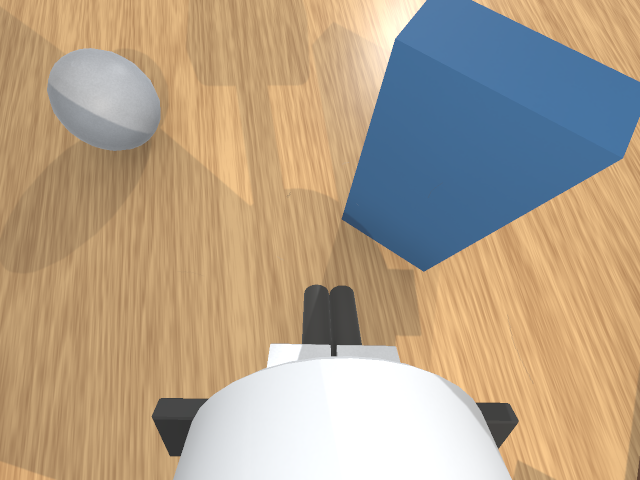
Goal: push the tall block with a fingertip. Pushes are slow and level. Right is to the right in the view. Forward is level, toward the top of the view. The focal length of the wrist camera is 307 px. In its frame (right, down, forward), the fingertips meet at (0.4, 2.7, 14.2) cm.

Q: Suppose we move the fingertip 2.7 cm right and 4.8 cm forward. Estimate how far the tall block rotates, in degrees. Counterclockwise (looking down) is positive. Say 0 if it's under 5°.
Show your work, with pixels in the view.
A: The push goes from (328, 297) to (380, 204).
In the view, it goes mostly up.
The center of mass is at (428, 182). Projected to the push's height, it's at (399, 219).
The push's line passes left of the center of mass.
Pushing up, left of the center of mass, turns it clockwise.
Answer: -31
